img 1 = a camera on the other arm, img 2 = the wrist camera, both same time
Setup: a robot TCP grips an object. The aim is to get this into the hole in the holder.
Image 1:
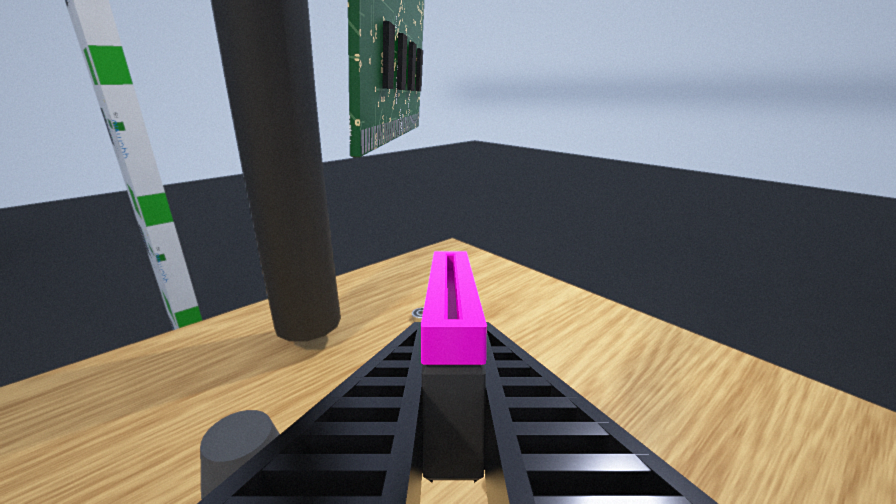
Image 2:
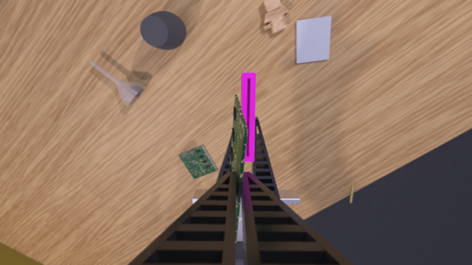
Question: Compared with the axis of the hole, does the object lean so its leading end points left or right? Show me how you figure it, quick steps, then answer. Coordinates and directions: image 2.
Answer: Leading end at x=232, y=140
50 mm back along its center line: x=238, y=184
If it were straight, that would be at x=230, y=166
The difference has a component of 7.3 px right
At about 2.01 px/mm, that's 7.3 / 2.01 = 3.6 mm
Its tail end leans asin(3.6 / 50) = 4° that way, so its leading end points left
So: left
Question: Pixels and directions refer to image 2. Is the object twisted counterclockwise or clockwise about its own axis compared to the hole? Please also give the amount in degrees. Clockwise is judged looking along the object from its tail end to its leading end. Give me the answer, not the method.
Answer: clockwise, 3 degrees
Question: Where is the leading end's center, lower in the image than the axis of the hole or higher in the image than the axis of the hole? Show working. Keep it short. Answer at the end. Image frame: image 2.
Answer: Leading end at x=232, y=140, hole at x=248, y=119
Gap along the axis ≈ 34.9 mm
Pushed straight in, it lands at x=233, y=130
Its miss has a component of 11.5 px down in the image
Scale that way ≈ 1.13 px/mm
Offset = 11.5 / 1.13 = 10.2 mm
So: lower
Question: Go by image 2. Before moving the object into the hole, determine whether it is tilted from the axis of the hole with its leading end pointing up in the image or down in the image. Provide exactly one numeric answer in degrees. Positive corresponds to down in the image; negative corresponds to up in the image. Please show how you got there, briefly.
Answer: Leading end at x=232, y=140
50 mm back along its center line: x=238, y=184
If it were straight, that would be at x=230, y=166
The difference has a component of 18.0 px down in the image
At about 1.86 px/mm, that's 18.0 / 1.86 = 9.7 mm
Its tail end leans asin(9.7 / 50) = 11° that way, so its leading end points up in the image
So: -11
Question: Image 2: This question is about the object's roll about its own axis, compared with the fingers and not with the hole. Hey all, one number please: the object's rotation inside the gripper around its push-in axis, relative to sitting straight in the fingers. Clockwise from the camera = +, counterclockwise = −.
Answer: 4°
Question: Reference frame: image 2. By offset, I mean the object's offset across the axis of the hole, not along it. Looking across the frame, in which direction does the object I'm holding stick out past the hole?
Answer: To the left.
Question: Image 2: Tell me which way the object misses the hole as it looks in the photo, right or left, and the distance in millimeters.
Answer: Left, 12.9 millimeters
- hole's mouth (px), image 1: x=451, y=276
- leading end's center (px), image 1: x=395, y=136
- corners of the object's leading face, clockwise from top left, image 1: x=352, y=156, x=412, y=126, x=418, y=127, x=362, y=156
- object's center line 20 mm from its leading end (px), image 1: x=398, y=38
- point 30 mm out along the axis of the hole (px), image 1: x=451, y=160
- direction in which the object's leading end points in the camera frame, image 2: [-0.07, -0.41, 0.91]
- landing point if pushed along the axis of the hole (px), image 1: x=399, y=285
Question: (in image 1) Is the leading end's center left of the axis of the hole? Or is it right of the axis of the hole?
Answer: left
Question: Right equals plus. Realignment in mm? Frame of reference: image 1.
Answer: 13.3 mm
